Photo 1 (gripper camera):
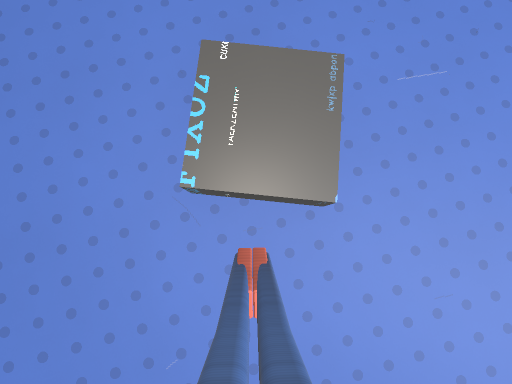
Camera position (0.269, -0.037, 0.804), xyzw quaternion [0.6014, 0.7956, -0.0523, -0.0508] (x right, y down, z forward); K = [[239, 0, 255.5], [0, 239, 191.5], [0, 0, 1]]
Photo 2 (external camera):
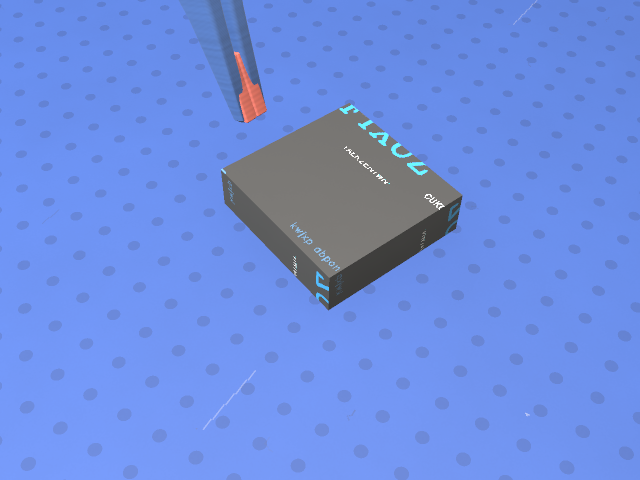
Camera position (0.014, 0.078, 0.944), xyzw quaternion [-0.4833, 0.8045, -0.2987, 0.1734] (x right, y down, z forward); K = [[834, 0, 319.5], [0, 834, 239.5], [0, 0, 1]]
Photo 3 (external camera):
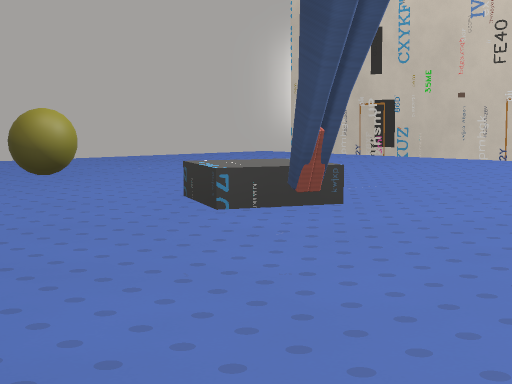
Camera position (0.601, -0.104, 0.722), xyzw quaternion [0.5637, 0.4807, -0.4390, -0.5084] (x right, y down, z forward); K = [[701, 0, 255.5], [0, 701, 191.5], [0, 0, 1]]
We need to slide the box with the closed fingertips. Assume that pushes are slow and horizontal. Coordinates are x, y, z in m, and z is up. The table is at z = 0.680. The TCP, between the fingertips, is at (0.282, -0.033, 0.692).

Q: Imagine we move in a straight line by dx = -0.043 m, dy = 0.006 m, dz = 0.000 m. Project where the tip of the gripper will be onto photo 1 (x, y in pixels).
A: (288, 172)

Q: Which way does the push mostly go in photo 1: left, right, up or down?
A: up

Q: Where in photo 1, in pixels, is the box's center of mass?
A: (264, 126)

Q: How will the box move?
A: It slides, and turns counterclockwise by about 15° (seen from above).

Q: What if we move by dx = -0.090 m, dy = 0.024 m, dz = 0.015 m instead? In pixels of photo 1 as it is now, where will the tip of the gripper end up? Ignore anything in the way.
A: (361, 76)

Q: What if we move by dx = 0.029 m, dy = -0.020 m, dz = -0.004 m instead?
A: (191, 309)

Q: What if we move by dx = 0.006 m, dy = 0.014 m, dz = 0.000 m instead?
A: (278, 280)

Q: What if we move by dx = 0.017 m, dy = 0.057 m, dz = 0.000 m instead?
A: (368, 332)

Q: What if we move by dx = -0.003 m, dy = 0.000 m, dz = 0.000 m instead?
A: (254, 250)

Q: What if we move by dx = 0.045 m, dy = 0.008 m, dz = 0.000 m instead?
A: (240, 368)

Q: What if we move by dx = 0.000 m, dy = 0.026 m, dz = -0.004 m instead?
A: (306, 272)
